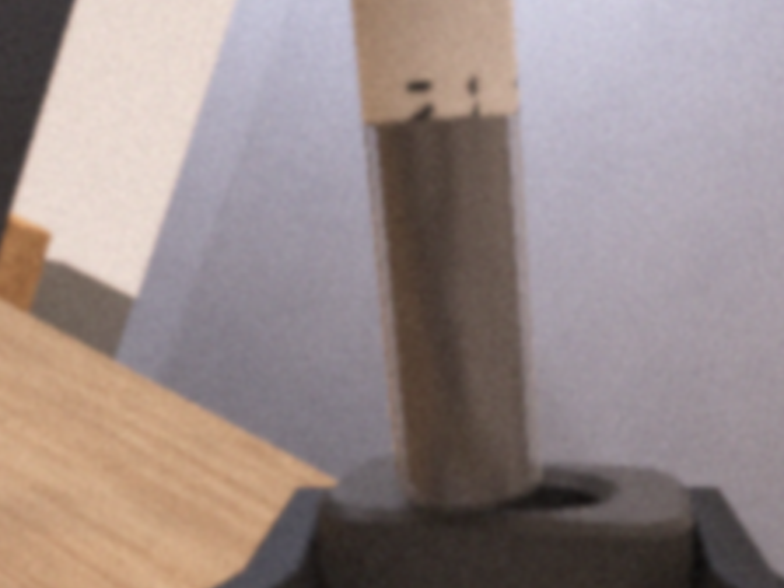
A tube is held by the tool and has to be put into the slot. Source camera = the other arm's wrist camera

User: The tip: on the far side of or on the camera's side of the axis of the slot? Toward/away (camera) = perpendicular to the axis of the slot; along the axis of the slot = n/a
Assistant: camera's side
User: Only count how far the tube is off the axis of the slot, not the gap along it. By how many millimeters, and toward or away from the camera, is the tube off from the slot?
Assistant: 6.9 mm toward the camera.
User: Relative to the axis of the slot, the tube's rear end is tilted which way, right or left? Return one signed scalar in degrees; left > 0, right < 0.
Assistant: 5
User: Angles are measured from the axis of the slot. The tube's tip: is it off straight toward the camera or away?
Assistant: Away, by 4°.
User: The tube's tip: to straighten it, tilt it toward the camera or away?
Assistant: Toward, by 4°.
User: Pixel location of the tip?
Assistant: [470, 488]
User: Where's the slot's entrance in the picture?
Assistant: [530, 486]
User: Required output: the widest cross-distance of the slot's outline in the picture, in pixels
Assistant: 147 px
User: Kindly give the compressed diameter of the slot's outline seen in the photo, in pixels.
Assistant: 37 px
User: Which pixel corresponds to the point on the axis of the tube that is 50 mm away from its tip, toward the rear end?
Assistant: [433, 12]
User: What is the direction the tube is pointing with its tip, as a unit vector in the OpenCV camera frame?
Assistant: [0.06, 0.96, 0.27]
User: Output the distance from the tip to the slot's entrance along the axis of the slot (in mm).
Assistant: 1.3 mm
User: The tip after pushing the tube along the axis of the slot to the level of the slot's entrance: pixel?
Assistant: [469, 500]
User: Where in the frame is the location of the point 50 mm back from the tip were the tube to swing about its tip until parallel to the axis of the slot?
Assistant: [479, 17]
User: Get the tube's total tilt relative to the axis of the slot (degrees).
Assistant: 7°
